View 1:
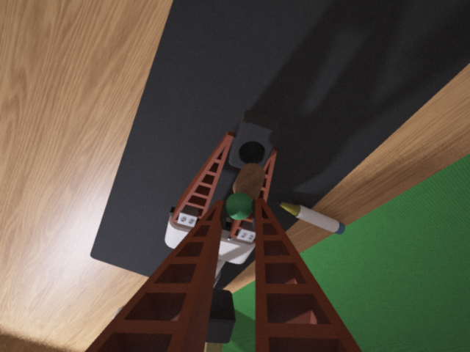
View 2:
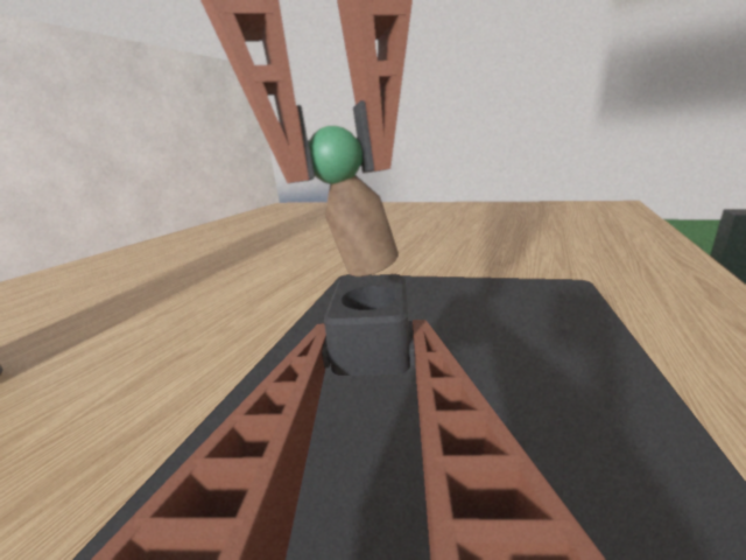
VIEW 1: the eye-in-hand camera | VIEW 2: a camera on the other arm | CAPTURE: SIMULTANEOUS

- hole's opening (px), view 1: (252, 153)
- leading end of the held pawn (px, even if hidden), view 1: (253, 173)
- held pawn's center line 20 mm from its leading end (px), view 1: (245, 190)
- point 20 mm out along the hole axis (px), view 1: (252, 167)
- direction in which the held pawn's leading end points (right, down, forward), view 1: [0.30, -0.56, 0.78]
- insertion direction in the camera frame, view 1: [0.05, -0.57, 0.82]
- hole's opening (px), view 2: (368, 297)
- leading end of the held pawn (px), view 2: (373, 262)
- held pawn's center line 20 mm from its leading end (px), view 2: (352, 205)
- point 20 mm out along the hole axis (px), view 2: (363, 244)
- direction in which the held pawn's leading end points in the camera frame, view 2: [0.32, 0.85, 0.43]
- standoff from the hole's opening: 15.5 mm
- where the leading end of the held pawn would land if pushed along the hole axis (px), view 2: (376, 305)
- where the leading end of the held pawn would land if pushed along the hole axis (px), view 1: (252, 162)
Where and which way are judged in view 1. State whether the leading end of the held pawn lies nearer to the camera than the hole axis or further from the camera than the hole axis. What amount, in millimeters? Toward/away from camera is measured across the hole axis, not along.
7.6 mm further
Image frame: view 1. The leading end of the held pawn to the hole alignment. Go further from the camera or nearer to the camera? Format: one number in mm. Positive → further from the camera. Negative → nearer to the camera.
-7.6
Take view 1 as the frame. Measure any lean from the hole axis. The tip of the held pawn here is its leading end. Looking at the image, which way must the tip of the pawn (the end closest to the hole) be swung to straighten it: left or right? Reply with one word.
left
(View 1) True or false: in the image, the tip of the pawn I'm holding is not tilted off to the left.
True
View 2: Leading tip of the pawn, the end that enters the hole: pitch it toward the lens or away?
Toward the lens
